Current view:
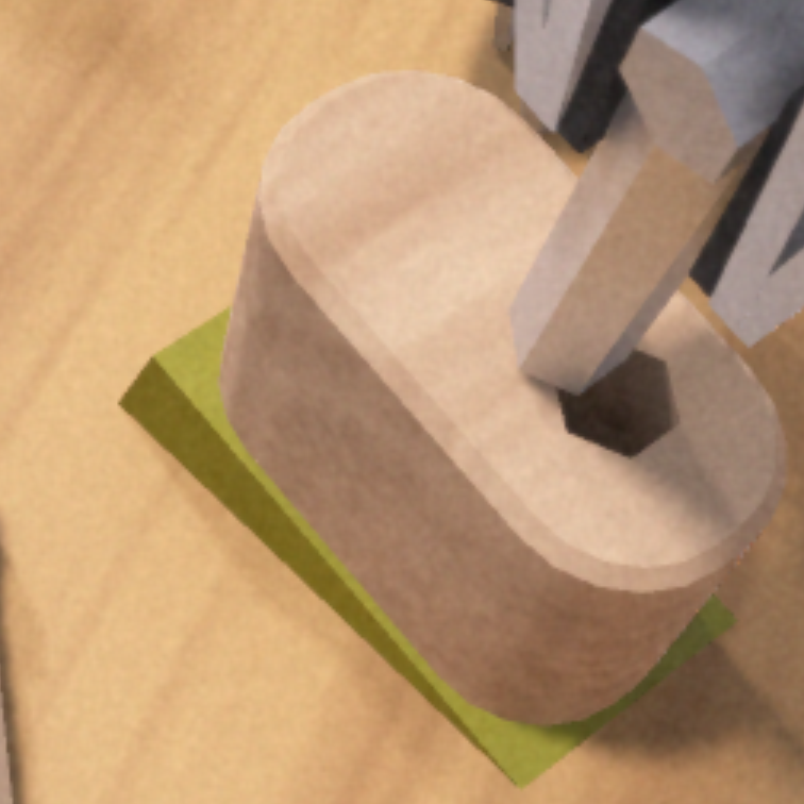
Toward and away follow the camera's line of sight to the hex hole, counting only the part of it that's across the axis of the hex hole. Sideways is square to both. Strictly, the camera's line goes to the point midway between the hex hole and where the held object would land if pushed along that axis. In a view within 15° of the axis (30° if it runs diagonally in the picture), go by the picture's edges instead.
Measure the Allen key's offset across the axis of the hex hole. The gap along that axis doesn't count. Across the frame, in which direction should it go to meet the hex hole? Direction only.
right
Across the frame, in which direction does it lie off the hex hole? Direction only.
left
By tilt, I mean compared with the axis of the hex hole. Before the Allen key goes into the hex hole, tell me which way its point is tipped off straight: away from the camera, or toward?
Away
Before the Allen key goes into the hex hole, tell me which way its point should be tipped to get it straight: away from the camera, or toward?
Toward
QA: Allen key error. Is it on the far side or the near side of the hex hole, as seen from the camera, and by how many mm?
Far side, 2 mm
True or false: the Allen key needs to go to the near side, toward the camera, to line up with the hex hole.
True
